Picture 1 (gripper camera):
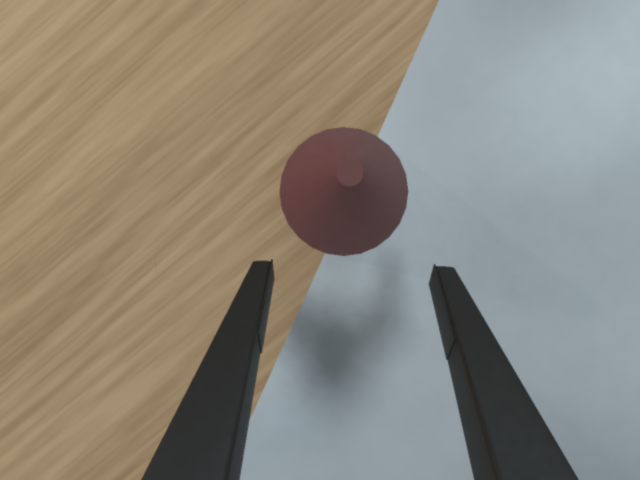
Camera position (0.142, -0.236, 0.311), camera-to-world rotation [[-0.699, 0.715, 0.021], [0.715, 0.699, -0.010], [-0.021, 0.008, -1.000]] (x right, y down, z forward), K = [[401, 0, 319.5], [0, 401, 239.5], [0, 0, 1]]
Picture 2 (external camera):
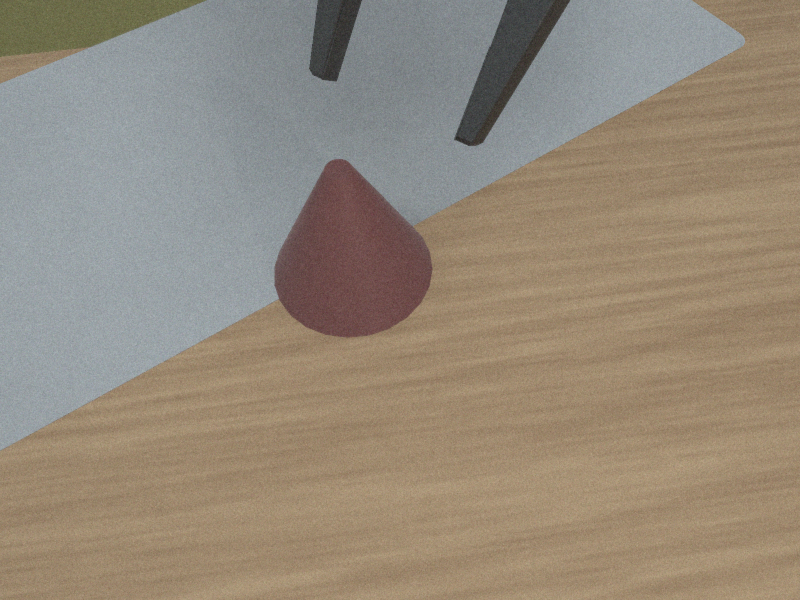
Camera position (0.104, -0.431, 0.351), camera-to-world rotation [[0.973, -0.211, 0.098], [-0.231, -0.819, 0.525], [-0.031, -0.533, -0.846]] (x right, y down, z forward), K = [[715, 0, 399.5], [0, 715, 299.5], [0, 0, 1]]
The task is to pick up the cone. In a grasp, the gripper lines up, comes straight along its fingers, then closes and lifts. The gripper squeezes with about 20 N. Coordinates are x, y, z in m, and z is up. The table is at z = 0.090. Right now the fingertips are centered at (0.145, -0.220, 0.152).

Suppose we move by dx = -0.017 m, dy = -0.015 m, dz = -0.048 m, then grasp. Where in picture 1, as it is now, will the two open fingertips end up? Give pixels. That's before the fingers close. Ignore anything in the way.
(287, 217) and (408, 220)

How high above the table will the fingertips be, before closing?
0.014 m

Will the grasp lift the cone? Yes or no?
No

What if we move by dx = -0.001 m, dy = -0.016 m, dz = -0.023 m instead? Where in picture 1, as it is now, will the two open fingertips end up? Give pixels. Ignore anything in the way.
(257, 238) and (394, 242)

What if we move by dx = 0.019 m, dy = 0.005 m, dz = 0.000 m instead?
(249, 310) and (406, 316)

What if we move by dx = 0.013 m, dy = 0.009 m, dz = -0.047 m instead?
(281, 292) and (403, 296)

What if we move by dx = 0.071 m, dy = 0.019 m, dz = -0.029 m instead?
(206, 399) and (338, 404)
